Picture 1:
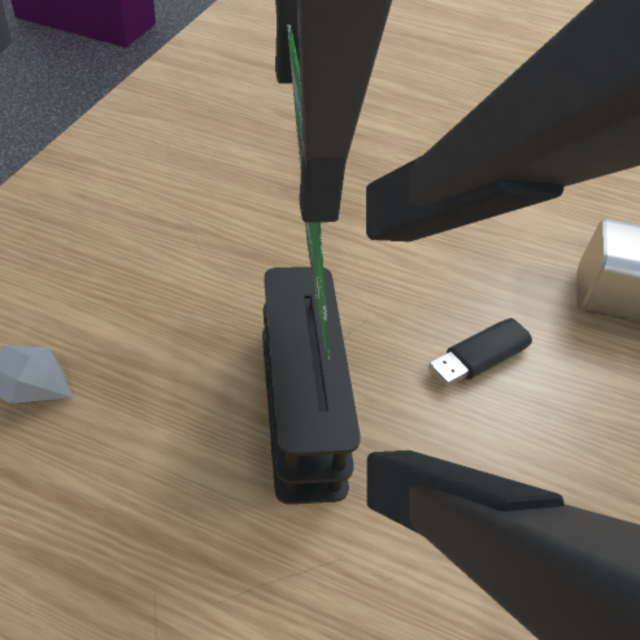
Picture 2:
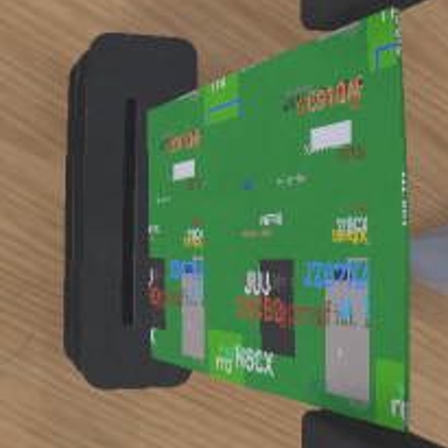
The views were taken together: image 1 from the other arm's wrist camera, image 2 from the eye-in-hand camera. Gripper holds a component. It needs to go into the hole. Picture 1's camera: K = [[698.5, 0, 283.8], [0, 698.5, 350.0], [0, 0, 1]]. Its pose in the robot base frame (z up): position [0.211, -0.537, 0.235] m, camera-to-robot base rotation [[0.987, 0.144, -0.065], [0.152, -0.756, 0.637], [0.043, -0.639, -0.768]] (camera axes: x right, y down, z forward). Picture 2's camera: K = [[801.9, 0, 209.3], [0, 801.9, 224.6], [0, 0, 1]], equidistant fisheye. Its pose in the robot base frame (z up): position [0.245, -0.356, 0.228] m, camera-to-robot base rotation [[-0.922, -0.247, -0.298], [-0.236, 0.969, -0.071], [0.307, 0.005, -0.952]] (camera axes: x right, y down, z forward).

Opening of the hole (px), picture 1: [315, 348]
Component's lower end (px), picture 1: [317, 298]
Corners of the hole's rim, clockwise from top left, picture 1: [304, 295], [310, 295], [327, 410], [320, 410]
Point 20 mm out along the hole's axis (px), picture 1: [319, 312]
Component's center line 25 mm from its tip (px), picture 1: [313, 248]
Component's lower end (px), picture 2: [150, 234]
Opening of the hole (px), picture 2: [129, 211]
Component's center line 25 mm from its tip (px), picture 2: [199, 230]
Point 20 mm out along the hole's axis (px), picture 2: [148, 209]
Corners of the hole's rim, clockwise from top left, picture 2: [127, 97], [137, 98], [133, 324], [123, 324]
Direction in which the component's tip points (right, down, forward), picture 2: [-0.43, 0.03, 0.90]
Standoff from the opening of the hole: 21.3 mm
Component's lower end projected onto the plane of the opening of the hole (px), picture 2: [130, 232]
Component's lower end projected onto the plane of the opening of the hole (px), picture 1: [313, 338]
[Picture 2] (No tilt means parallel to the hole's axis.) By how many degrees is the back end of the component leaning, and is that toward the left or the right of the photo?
8°, toward the right.
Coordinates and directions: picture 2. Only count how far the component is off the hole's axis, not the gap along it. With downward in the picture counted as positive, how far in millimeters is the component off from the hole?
+5.3 mm
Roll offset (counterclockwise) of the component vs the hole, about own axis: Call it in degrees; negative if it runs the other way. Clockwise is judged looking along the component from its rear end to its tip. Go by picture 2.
1
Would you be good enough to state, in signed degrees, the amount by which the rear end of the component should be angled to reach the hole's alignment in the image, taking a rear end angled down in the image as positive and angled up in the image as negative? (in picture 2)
+2°
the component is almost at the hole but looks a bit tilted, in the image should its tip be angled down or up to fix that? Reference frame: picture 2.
its tip should be angled up.
